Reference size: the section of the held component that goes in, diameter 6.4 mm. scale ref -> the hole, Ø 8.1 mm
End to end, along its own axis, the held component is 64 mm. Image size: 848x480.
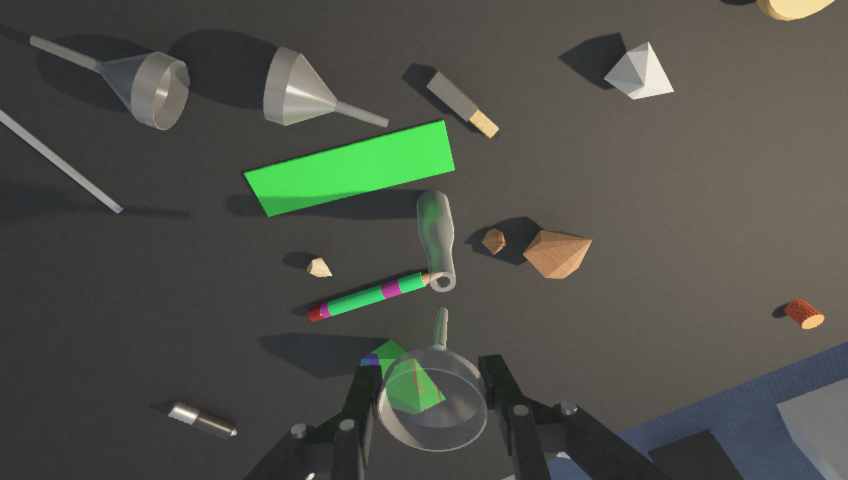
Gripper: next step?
Swing the held component's tail end 7° right and 13° farther from the camera, pivoting on its tip. Move the held component 2.1 mm right and 5.2 mm closer to the camera. Then push it straight in.
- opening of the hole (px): x=443, y=282
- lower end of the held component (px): x=442, y=311
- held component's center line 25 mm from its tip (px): x=439, y=342
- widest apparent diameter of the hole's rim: 15 px
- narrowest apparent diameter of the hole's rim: 11 px
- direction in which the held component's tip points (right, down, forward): [0.11, -0.38, 0.92]
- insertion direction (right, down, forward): [-0.05, -0.56, 0.83]
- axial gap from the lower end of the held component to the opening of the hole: 16.6 mm
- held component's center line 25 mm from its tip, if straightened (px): x=447, y=350
